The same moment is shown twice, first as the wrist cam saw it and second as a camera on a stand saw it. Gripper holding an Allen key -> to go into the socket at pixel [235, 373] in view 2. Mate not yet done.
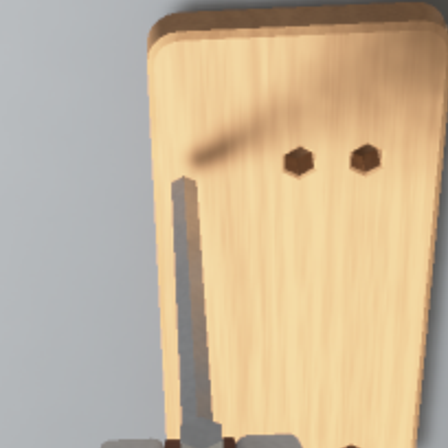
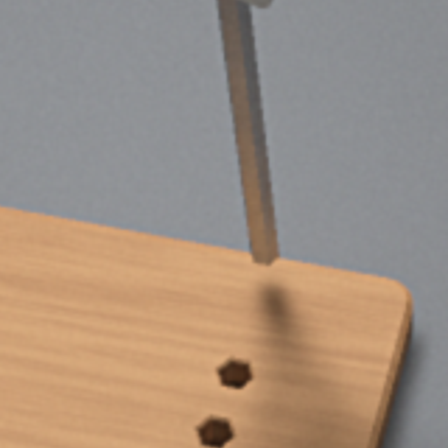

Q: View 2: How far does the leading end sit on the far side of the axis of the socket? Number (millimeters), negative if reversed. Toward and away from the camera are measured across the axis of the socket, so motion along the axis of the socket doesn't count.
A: 13

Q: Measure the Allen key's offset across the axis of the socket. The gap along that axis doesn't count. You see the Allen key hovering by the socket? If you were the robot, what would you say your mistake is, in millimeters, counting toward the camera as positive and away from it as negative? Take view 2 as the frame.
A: -13 mm

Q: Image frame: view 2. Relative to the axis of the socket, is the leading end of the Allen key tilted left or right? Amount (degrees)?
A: right, 2°

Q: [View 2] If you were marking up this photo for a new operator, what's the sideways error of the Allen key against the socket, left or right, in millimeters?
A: Right, 4 mm

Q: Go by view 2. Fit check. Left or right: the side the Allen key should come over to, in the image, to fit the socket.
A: Left
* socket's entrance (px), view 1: (299, 162)
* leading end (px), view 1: (184, 187)
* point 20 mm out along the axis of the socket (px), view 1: (317, 258)
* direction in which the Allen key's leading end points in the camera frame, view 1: [-0.02, -0.63, 0.77]
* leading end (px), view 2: (265, 255)
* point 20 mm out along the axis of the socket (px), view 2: (224, 265)
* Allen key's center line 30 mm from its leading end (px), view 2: (242, 76)
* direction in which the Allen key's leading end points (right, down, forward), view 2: [0.02, 0.64, 0.77]
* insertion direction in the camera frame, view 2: [-0.02, 0.63, 0.77]
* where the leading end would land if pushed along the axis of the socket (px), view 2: (266, 277)
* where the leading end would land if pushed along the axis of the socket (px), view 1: (183, 168)

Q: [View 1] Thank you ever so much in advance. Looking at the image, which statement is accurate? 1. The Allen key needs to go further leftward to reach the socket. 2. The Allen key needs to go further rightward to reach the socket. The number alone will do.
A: 2

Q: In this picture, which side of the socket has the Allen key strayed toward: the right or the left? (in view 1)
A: It has strayed toward the left.
